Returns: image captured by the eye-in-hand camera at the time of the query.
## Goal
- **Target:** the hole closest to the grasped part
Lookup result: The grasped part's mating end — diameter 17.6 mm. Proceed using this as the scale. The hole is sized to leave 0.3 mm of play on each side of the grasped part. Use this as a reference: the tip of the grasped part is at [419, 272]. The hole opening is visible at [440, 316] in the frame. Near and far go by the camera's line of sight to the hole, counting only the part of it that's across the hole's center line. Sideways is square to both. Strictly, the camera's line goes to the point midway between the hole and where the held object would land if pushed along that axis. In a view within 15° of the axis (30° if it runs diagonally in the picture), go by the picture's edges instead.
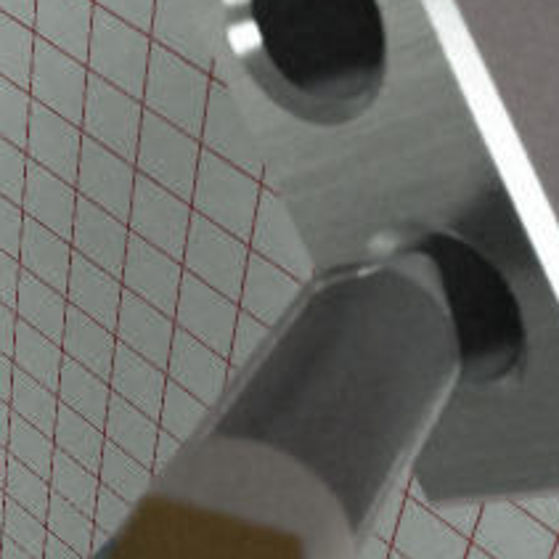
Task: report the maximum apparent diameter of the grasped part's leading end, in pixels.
42
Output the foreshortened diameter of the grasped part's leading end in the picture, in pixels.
35
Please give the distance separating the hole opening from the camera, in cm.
17.7 cm
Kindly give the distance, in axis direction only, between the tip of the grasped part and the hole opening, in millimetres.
2
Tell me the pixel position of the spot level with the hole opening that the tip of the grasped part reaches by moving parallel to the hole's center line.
[429, 264]
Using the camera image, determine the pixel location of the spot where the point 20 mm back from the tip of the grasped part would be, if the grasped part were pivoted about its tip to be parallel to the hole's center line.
[295, 358]
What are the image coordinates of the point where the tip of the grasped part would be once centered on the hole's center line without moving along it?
[429, 324]
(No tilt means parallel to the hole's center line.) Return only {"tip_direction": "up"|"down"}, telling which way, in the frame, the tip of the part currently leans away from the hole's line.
{"tip_direction": "up"}
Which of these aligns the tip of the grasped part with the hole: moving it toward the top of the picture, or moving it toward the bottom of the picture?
Down
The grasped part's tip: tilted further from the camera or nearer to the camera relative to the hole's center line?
Further
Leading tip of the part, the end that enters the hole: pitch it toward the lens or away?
Toward the lens
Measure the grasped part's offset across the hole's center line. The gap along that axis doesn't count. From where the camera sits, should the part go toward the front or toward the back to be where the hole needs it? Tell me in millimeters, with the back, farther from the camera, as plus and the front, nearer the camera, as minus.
+3 mm
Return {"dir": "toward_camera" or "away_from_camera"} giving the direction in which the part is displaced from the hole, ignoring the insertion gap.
{"dir": "toward_camera"}
